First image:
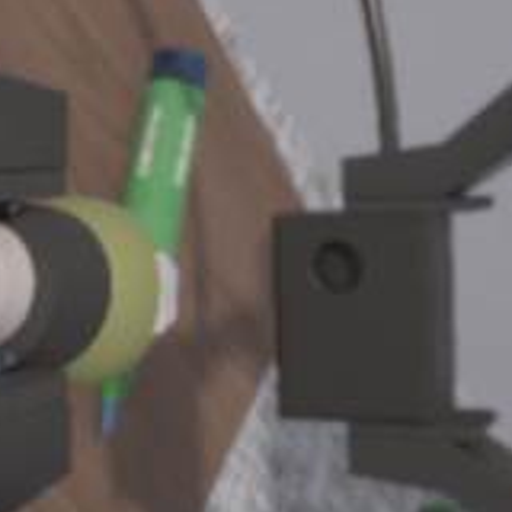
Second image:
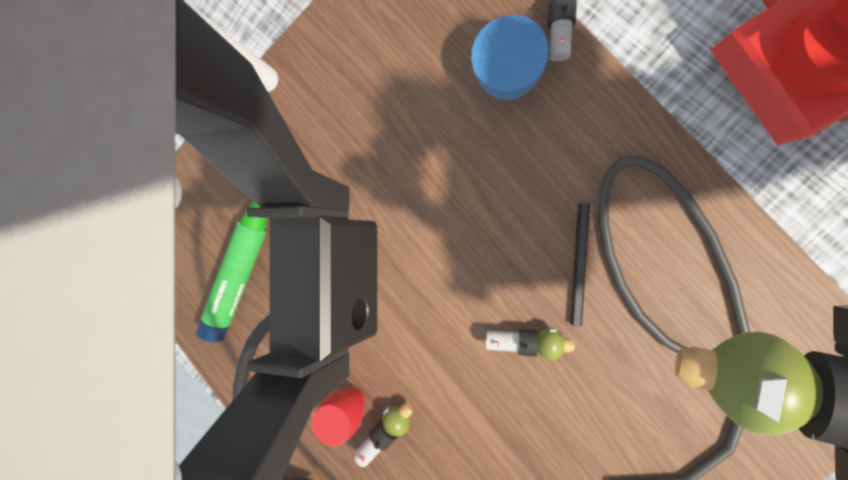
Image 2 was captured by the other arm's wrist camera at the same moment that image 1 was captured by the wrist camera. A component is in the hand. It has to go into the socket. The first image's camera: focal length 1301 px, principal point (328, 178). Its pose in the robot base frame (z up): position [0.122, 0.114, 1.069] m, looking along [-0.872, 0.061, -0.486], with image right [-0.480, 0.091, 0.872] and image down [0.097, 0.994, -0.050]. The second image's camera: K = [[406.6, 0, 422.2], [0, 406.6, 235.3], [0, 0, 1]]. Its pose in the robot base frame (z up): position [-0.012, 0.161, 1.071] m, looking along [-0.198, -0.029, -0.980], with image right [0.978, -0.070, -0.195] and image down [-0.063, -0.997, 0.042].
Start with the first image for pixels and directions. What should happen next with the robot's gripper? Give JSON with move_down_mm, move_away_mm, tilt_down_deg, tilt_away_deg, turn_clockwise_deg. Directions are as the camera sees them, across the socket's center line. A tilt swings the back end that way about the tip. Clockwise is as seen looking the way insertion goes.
{"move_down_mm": 3.5, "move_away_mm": 2.1, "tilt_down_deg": 8, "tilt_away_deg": 3, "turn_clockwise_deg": 0}
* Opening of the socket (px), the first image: (336, 267)
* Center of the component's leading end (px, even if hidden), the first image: (134, 295)
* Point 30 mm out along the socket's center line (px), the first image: (265, 289)
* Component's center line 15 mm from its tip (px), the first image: (62, 290)
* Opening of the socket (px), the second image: (360, 314)
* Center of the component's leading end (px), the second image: (678, 362)
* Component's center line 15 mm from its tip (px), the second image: (778, 386)
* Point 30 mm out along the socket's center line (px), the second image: (475, 323)
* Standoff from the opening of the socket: 69.3 mm
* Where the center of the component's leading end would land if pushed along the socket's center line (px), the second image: (358, 330)
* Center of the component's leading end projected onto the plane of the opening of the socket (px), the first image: (342, 241)

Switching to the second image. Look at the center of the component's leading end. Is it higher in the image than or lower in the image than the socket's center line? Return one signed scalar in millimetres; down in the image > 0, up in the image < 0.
+4.1

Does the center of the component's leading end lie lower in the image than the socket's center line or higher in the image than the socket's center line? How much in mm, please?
4.1 mm lower
